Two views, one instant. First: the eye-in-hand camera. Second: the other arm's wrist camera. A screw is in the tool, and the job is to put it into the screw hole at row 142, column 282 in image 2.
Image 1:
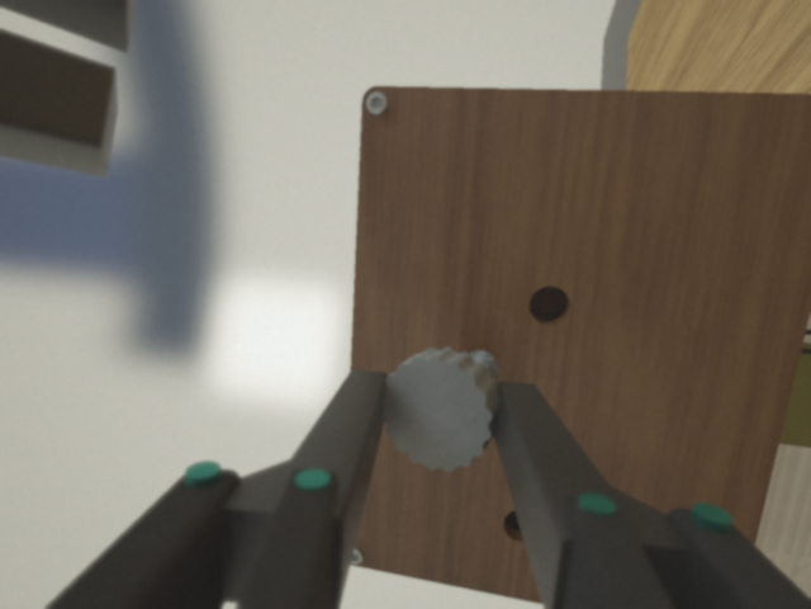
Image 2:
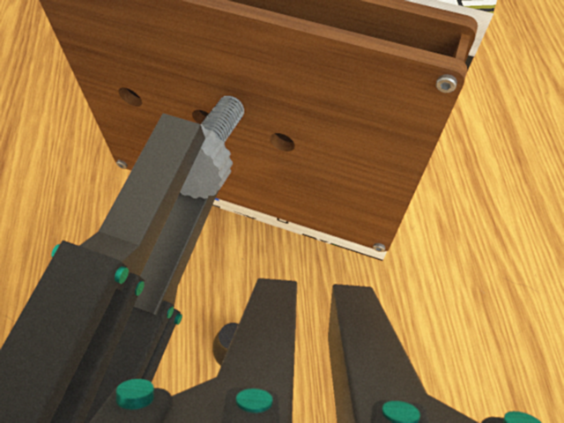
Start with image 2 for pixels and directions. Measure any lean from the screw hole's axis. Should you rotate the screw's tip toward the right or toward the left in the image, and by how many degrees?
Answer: Toward the left, 4°

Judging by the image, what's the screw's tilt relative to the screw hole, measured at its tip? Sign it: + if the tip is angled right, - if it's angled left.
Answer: 4°

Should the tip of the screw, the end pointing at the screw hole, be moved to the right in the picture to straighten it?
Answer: No

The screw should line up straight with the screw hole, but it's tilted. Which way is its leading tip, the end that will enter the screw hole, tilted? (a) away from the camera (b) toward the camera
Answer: a

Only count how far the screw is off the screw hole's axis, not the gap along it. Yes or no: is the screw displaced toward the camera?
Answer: Yes

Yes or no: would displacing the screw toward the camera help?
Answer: No

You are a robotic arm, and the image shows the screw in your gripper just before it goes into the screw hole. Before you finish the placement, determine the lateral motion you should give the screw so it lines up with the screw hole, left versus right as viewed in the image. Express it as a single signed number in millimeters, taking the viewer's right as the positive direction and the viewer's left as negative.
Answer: +26.5 mm

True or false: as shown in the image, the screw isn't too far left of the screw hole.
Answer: False
